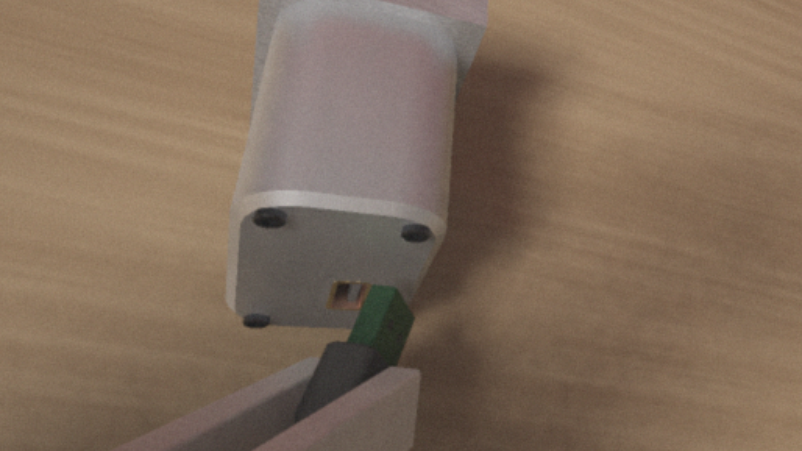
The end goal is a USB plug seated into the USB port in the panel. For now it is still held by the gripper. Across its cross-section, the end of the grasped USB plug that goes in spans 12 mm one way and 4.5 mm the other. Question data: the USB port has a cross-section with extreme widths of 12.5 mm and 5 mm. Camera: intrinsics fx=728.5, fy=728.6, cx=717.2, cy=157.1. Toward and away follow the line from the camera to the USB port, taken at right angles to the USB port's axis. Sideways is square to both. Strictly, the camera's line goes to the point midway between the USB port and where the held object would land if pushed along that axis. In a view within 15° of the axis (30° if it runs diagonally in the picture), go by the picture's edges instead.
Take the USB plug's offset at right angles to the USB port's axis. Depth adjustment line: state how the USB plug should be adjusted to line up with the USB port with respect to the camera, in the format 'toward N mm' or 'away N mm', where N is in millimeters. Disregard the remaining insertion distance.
away 10.6 mm

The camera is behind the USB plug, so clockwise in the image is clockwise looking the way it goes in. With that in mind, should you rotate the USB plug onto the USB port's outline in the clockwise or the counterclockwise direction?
Rotate it in the clockwise direction.

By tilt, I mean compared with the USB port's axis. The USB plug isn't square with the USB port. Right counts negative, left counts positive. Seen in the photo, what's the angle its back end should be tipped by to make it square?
-15°

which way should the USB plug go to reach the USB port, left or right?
left

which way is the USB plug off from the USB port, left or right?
right

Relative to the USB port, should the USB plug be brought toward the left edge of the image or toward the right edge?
It should be brought toward the left edge.
